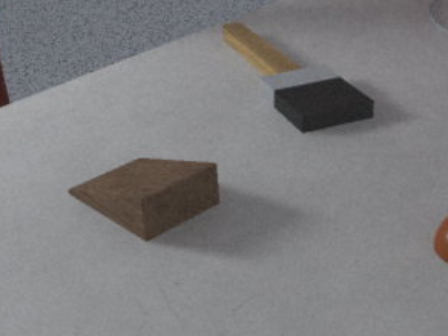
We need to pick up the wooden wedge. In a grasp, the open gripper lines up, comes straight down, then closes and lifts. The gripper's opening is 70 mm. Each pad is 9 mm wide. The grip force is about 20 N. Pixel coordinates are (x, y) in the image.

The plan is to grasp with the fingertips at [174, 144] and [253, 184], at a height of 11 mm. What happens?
The fingers miss it, and close on air.
